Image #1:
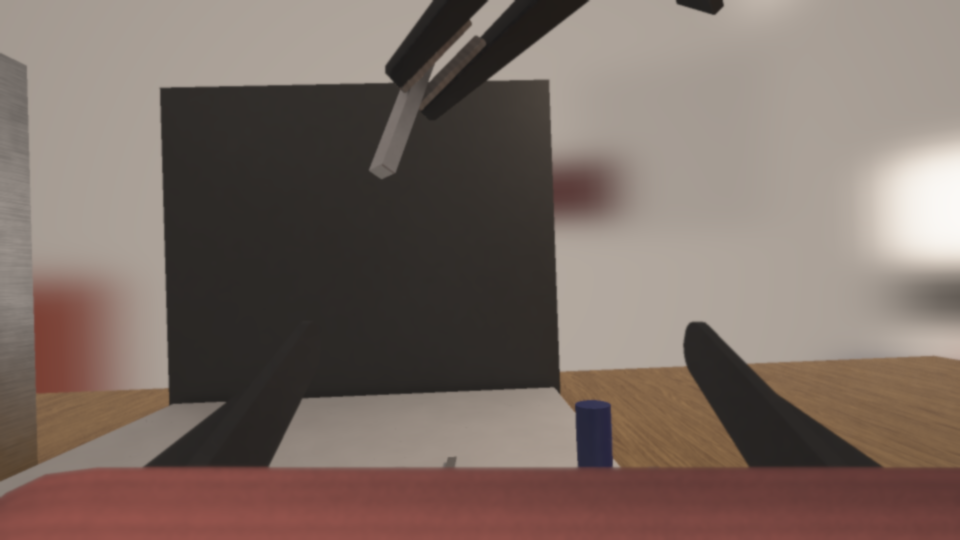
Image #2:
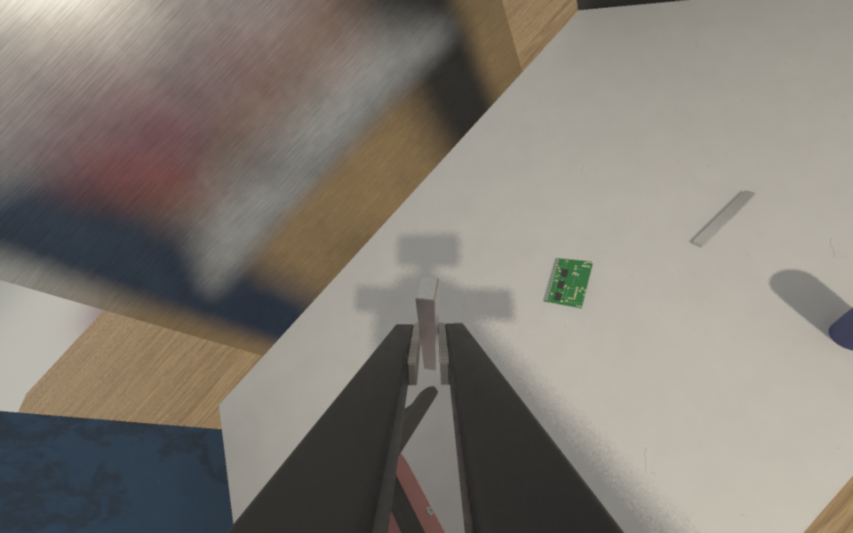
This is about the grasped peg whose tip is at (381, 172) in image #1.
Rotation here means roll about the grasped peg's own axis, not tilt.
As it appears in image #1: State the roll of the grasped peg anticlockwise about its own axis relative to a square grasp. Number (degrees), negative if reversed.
10

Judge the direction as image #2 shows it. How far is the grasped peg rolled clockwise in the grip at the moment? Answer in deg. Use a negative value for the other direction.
10

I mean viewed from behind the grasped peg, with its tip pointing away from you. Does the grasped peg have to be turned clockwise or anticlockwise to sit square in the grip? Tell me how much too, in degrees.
Anticlockwise, 10°
